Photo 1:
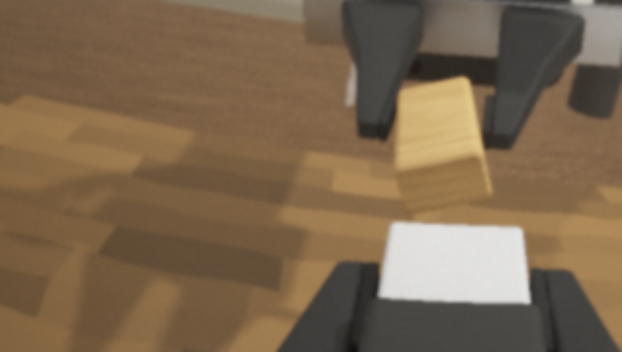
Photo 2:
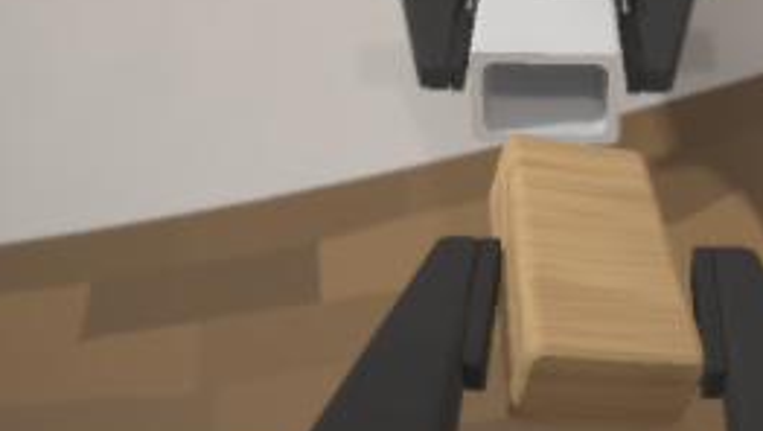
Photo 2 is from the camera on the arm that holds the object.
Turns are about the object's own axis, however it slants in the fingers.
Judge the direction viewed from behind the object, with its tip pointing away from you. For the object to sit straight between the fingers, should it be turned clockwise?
No
